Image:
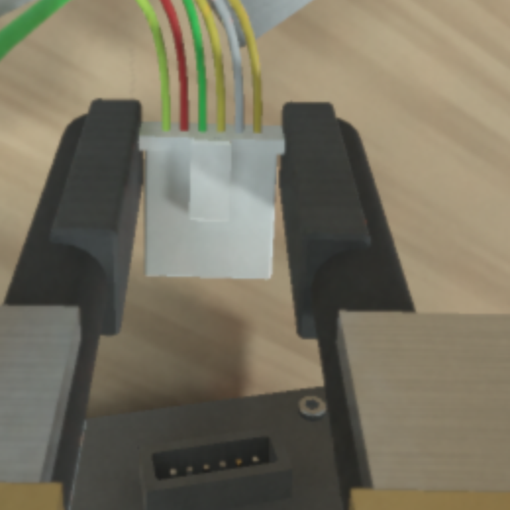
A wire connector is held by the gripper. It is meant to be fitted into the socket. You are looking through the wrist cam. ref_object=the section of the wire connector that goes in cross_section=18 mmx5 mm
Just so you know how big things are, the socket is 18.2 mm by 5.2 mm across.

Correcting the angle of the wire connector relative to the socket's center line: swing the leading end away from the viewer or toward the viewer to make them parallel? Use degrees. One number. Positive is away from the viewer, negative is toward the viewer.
3

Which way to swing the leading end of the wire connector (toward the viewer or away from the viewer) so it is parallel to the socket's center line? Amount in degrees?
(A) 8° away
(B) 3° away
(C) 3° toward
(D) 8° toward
B

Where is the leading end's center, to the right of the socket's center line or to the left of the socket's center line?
Left

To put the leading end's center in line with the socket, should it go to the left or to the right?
Right

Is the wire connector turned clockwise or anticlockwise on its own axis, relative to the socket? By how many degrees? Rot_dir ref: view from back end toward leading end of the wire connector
12° clockwise

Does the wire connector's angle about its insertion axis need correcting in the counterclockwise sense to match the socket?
Yes.

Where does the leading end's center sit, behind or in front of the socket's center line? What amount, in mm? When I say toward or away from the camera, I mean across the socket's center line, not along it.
6 mm behind

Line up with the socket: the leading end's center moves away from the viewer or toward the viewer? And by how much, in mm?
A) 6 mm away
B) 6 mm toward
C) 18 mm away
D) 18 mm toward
B

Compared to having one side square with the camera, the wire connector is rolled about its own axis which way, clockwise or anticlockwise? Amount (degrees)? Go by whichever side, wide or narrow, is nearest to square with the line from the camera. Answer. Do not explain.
0°

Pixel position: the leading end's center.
[207, 269]

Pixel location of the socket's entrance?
[214, 457]

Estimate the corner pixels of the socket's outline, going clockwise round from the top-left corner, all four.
[151, 453], [269, 435], [278, 461], [156, 480]

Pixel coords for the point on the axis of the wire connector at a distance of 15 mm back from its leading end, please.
[210, 173]

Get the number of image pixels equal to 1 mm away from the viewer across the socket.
5.3

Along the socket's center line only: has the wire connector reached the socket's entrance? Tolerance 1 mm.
No

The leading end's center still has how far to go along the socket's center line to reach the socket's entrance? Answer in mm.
29 mm

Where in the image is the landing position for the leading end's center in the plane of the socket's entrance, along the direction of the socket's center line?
[206, 428]

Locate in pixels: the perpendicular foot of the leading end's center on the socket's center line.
[216, 293]
